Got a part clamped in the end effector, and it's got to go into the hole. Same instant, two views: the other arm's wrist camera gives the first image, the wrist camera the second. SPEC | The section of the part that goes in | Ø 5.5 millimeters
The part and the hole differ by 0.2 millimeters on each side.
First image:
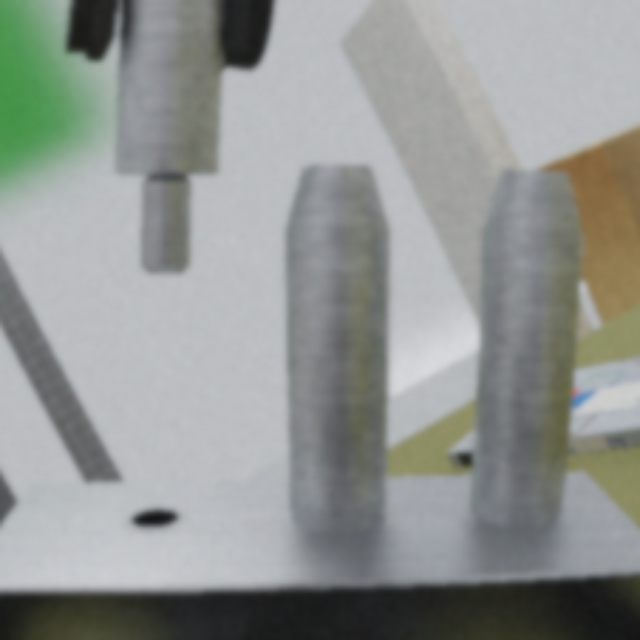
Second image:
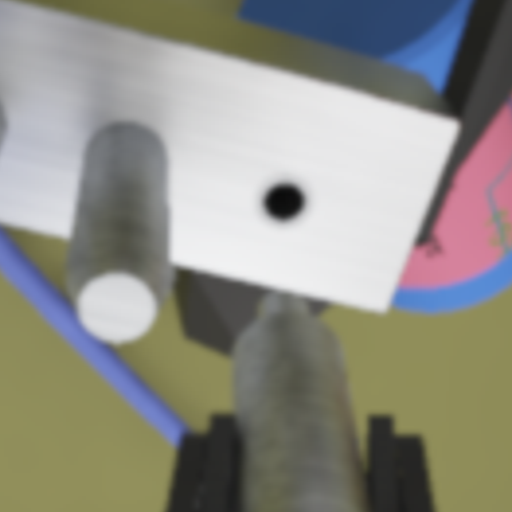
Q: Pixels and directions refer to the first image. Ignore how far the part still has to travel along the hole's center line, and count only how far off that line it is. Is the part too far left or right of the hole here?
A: right
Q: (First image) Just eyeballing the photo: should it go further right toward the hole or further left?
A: It should go further left.
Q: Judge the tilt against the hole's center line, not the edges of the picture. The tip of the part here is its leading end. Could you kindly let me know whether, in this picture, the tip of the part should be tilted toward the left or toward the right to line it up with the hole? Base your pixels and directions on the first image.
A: The tip should be tilted toward the right.
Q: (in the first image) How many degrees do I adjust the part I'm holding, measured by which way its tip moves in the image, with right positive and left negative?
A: 2.9°
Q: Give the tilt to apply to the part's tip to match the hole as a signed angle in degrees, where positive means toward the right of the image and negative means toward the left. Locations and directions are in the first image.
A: +2.9°
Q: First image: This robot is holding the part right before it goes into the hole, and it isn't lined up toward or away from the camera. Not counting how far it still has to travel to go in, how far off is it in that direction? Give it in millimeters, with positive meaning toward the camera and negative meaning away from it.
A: -0.9 mm
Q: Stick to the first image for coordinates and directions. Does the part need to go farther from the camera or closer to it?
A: Closer to the camera, by 0.9 mm.
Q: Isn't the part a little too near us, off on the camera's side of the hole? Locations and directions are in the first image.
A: No
